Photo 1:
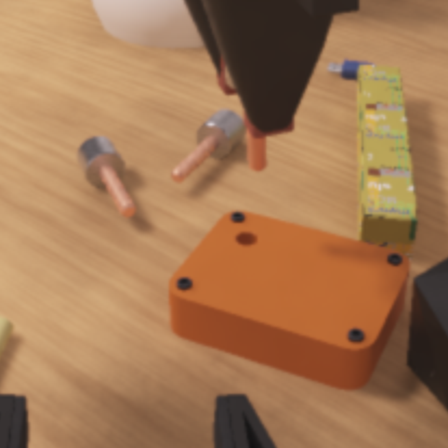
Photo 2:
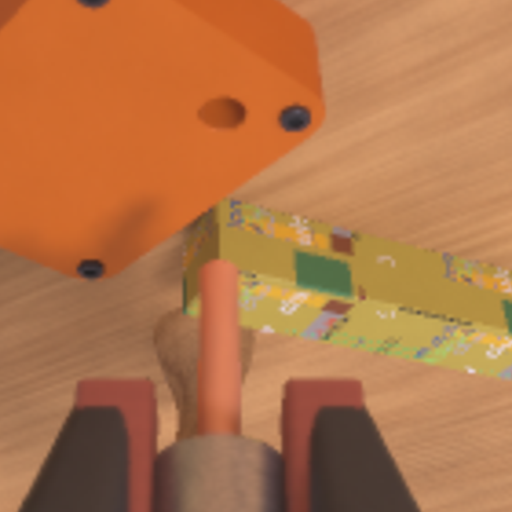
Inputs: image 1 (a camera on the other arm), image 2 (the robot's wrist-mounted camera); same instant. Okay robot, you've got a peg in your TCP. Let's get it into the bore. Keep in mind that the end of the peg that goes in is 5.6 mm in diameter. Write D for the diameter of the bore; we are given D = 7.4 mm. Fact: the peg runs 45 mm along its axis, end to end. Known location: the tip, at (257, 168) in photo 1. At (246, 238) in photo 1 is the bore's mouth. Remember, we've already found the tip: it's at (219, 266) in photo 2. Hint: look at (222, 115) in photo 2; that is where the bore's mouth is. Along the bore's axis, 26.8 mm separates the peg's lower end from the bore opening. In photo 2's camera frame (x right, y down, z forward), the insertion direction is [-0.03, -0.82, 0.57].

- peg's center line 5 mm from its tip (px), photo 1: (257, 154)
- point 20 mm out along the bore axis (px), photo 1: (247, 186)
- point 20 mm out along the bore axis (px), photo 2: (227, 216)
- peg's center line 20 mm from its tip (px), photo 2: (219, 387)
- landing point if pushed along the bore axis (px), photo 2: (214, 128)
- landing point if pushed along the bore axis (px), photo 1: (256, 238)
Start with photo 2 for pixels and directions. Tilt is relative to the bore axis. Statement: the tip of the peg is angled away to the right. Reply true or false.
true
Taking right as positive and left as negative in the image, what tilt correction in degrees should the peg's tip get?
-2°
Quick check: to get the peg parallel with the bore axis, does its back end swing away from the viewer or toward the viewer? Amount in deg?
3° away
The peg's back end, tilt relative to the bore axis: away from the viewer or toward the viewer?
toward
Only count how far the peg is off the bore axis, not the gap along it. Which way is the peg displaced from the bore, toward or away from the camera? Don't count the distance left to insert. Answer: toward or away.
away
